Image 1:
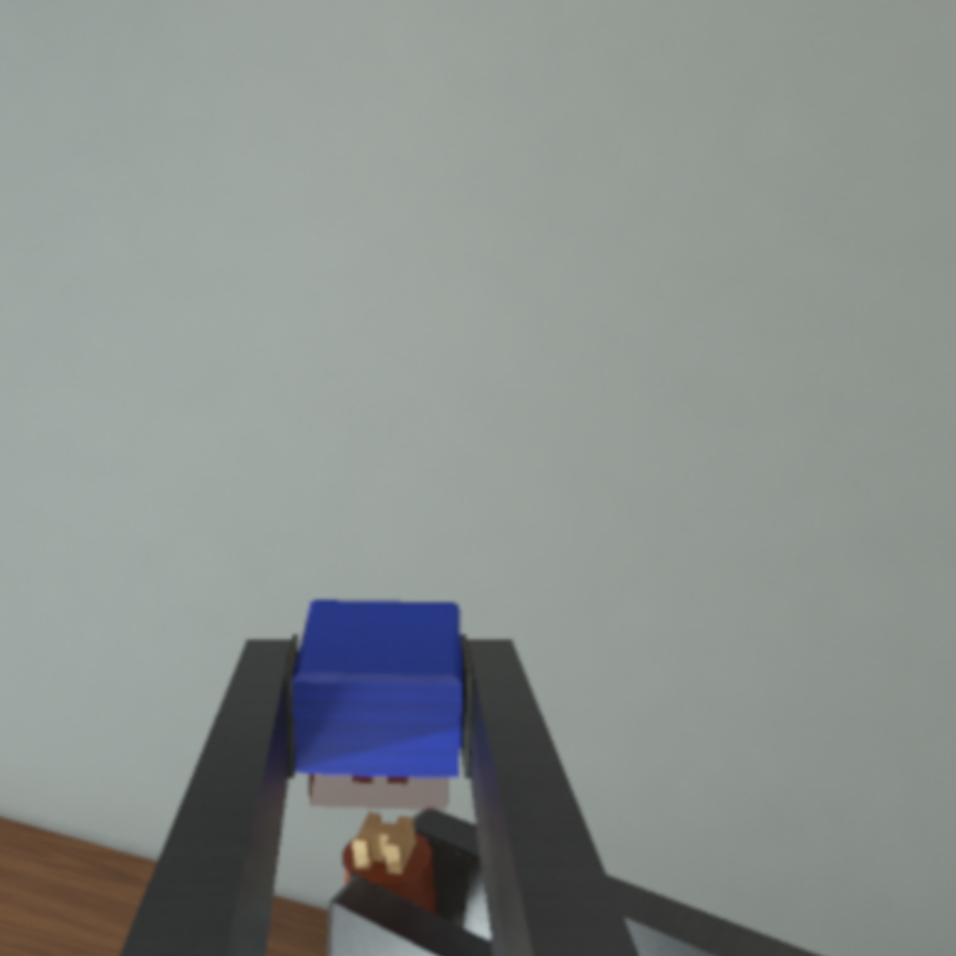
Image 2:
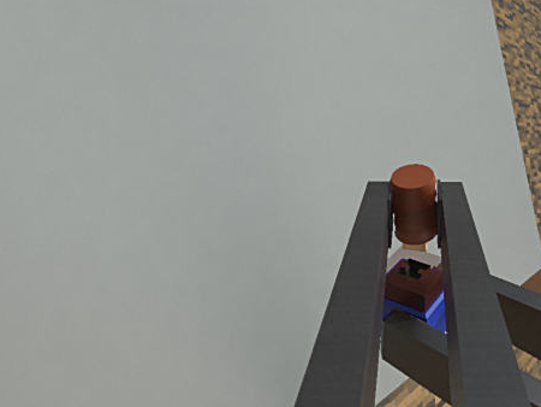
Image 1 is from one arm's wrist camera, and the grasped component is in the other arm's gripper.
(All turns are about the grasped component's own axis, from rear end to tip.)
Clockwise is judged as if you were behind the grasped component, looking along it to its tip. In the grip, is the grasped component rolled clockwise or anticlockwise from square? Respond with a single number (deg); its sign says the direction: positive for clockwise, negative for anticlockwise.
+14
